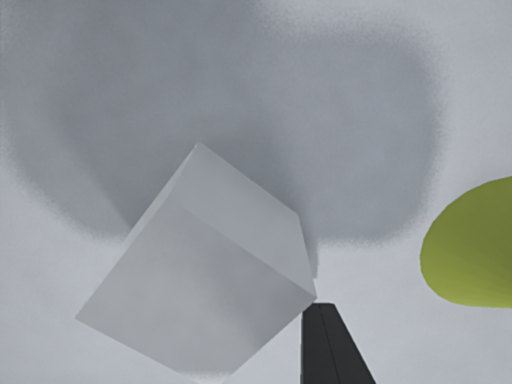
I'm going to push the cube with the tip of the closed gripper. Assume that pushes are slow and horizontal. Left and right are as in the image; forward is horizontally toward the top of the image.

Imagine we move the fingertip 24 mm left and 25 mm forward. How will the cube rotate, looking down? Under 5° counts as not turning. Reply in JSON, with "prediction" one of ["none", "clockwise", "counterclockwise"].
{"prediction": "counterclockwise"}
